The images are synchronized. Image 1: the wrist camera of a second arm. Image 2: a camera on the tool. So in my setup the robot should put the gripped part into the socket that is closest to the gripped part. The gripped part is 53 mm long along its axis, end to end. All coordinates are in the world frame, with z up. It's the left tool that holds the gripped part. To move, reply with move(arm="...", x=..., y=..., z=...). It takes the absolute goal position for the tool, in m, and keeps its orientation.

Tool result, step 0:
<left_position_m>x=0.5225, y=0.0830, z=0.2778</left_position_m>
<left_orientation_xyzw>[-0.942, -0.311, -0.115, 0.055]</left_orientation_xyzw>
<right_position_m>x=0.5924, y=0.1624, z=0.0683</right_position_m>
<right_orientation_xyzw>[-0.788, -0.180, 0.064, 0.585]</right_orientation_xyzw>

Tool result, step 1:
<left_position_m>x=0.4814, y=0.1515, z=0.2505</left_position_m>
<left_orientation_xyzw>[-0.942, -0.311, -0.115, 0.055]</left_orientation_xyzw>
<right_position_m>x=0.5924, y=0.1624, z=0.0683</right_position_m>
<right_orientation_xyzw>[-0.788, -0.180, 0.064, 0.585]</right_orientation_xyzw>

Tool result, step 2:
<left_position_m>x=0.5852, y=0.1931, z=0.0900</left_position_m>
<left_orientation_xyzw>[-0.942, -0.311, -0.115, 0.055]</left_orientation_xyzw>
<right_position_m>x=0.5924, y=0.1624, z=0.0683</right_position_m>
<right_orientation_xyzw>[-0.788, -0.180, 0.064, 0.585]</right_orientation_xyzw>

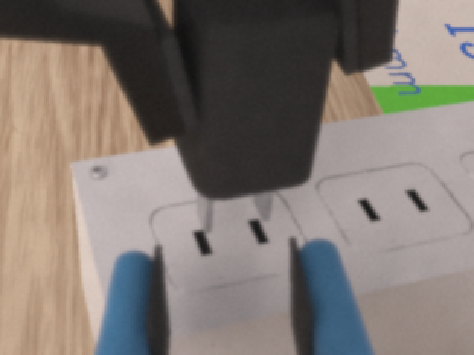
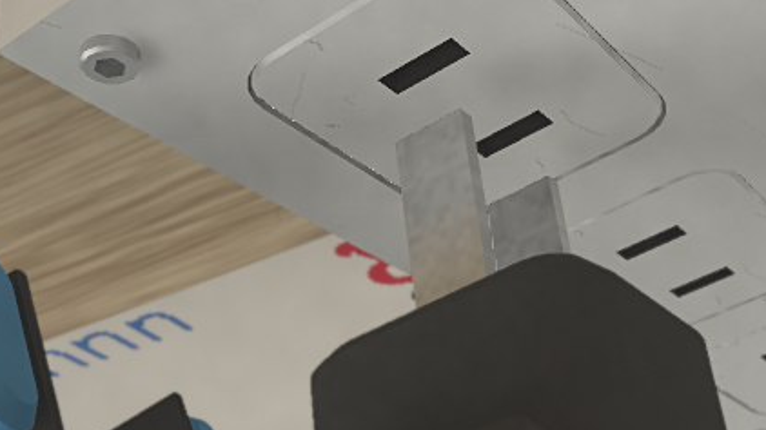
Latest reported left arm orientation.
[-0.942, -0.311, -0.115, 0.055]

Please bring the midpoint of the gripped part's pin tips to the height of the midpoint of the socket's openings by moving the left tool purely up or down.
move(arm="left", x=0.5852, y=0.1931, z=0.0841)

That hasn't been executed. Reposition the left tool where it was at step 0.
move(arm="left", x=0.5225, y=0.0830, z=0.2778)
